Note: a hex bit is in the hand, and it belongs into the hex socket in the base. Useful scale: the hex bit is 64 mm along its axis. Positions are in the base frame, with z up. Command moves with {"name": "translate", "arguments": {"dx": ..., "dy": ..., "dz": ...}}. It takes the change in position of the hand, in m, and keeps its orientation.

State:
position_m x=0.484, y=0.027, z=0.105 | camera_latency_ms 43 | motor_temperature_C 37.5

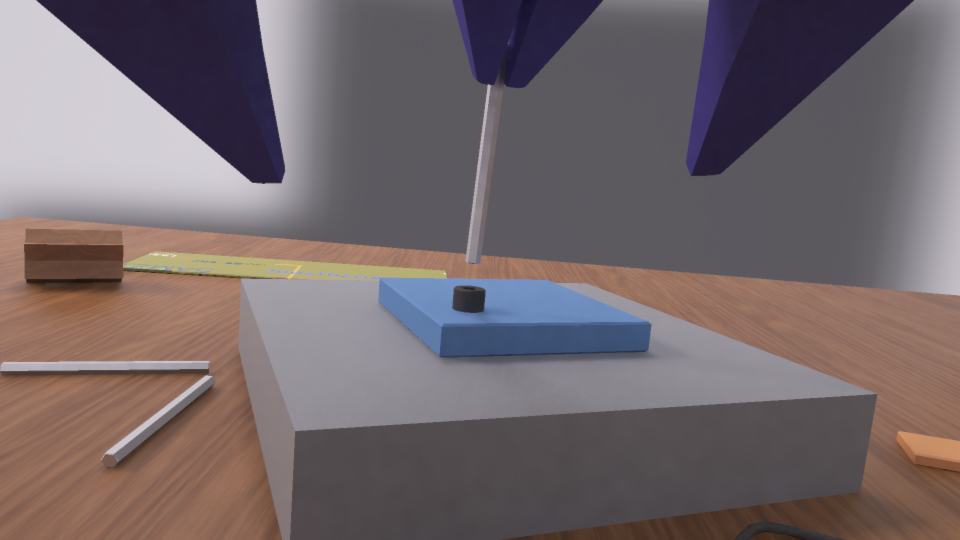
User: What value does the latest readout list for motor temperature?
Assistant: 37.5 C
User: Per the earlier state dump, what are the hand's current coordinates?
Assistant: x=0.484, y=0.027, z=0.105
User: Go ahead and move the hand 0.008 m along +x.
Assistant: {"name": "translate", "arguments": {"dx": 0.008, "dy": 0.000, "dz": 0.000}}
